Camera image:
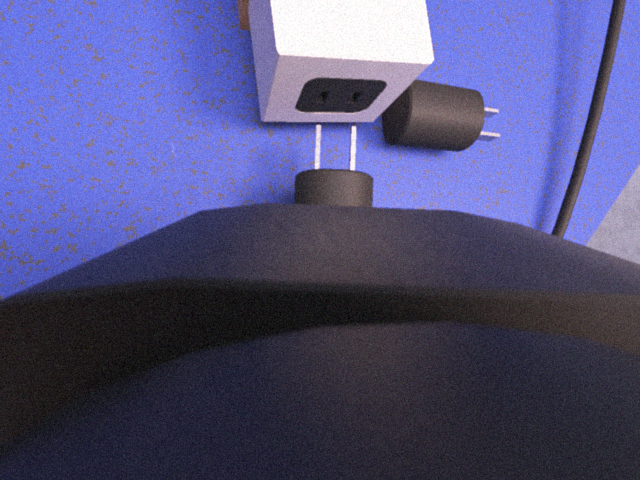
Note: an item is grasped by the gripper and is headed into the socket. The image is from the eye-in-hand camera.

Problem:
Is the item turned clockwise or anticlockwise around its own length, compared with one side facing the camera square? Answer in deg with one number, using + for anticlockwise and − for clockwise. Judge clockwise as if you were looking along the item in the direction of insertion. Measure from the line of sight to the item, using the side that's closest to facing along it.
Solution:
-2

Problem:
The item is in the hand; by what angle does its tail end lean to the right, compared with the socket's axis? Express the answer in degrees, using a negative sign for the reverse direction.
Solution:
-10

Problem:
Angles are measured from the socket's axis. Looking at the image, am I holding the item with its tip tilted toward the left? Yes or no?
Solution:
No

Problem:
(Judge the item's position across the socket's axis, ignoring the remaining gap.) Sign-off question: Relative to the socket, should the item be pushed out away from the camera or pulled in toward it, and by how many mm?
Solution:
Out away from the camera, 1.5 mm

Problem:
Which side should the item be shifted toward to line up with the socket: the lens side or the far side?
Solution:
the far side

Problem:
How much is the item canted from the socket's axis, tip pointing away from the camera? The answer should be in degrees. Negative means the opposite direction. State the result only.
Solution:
0

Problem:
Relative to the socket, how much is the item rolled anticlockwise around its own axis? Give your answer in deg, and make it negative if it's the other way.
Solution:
16

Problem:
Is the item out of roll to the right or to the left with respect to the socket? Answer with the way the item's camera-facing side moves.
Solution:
Left

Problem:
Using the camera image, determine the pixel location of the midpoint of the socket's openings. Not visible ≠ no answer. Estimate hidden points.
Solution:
[339, 97]

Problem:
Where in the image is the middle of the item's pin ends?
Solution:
[335, 128]

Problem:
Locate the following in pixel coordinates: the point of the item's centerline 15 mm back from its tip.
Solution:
[334, 168]

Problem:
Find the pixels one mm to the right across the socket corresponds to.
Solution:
2.7

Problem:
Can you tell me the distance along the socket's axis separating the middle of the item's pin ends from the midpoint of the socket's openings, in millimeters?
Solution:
11.9

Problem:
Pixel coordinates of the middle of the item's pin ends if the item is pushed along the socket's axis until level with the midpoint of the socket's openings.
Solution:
[331, 97]

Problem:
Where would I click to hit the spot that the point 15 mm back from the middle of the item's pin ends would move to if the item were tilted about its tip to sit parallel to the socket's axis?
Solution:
[341, 168]

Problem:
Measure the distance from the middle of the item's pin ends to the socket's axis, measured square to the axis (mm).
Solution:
3.1
